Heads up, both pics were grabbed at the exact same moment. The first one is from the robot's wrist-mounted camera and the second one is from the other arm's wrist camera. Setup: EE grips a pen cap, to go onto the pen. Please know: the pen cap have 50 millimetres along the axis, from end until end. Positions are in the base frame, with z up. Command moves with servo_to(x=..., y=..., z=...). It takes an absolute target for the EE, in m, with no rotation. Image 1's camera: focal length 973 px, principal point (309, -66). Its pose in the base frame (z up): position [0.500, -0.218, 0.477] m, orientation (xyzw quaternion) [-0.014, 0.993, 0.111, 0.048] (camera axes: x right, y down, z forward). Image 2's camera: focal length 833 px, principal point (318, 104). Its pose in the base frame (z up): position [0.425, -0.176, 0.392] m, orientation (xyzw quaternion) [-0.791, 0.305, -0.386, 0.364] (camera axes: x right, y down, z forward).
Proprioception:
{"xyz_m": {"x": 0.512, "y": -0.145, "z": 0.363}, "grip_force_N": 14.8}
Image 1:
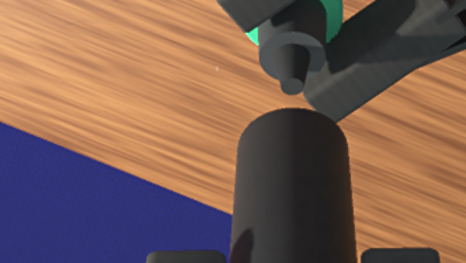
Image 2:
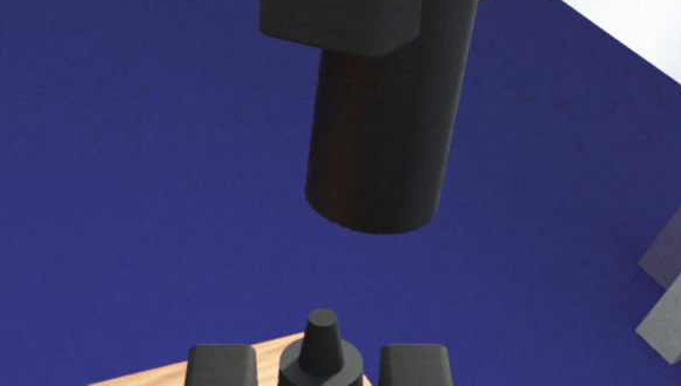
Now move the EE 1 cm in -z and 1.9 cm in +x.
servo_to(x=0.531, y=-0.145, z=0.353)
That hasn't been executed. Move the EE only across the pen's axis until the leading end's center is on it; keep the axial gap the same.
servo_to(x=0.512, y=-0.139, z=0.361)
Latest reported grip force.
14.8 N
